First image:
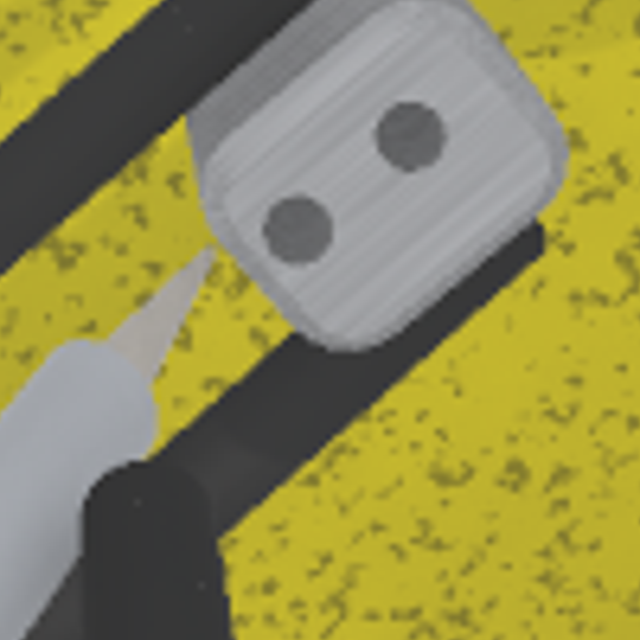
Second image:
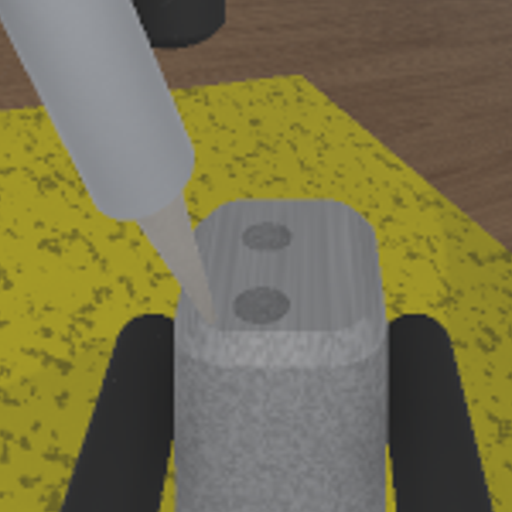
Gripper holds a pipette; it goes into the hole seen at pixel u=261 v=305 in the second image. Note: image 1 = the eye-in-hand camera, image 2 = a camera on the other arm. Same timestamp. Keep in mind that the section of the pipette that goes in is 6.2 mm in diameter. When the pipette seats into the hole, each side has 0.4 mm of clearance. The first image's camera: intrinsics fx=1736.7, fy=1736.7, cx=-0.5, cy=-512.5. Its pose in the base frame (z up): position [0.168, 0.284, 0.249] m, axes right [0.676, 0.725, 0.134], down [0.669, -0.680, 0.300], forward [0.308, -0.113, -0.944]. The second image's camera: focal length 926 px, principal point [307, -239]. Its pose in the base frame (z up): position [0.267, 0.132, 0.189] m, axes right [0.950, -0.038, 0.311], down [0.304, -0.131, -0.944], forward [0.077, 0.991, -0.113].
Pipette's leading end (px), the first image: [209, 252]
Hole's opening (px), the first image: [298, 230]
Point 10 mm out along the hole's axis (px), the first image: [313, 279]
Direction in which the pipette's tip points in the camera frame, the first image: [0.48, -0.12, 0.87]
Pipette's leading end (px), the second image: [211, 319]
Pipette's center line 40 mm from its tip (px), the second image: [96, 70]
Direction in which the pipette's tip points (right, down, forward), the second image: [0.23, 0.86, 0.45]
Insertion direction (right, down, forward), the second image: [0.00, 1.00, 0.06]
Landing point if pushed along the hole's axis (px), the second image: [211, 346]
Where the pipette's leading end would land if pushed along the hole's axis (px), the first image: [207, 236]
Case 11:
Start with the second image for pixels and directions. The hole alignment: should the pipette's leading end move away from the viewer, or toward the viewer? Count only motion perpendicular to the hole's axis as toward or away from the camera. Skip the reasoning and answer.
Away
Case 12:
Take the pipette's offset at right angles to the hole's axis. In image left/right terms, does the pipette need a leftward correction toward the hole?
No
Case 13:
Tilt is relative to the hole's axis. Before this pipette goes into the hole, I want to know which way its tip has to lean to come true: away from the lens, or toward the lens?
Toward the lens
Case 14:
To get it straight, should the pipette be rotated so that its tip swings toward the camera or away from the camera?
Toward the camera
